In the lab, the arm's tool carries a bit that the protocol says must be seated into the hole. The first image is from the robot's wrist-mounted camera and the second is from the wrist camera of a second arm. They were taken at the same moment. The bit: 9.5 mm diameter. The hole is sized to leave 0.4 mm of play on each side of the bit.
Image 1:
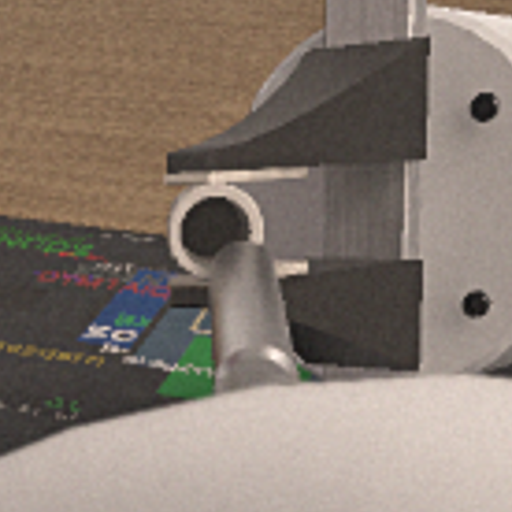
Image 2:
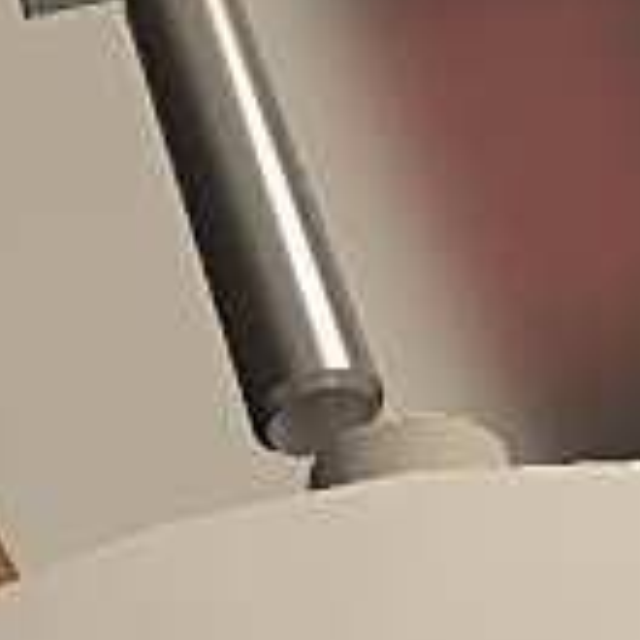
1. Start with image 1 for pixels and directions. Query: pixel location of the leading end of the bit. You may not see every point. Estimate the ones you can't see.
x=241, y=271
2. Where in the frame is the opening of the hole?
x=215, y=233
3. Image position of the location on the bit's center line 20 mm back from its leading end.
x=247, y=314
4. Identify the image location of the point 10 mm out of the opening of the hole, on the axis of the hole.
x=218, y=236
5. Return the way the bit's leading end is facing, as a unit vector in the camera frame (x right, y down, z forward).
[0.08, -0.46, 0.88]
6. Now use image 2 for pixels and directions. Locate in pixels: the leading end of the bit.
x=321, y=423
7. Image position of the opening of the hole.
x=406, y=468
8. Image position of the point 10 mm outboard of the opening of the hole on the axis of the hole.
x=395, y=352
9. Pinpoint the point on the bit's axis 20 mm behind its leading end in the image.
x=252, y=216
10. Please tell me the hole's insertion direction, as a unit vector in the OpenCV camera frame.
[0.02, 0.89, -0.46]
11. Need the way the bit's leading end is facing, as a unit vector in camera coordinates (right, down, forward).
[0.21, 0.84, -0.50]
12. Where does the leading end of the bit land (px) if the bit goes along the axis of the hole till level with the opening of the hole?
x=323, y=449
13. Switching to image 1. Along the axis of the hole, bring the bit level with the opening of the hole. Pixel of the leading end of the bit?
x=241, y=270
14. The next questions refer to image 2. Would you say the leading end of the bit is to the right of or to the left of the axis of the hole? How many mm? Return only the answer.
5.6 mm left
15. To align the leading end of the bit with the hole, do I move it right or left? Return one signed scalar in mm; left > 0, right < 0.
-5.6
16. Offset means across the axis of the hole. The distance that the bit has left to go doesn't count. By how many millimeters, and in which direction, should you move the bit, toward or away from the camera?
3.5 mm away from the camera
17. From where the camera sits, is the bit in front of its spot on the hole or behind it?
in front
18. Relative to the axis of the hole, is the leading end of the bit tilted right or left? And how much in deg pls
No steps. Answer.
12° right
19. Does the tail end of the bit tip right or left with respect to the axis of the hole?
left
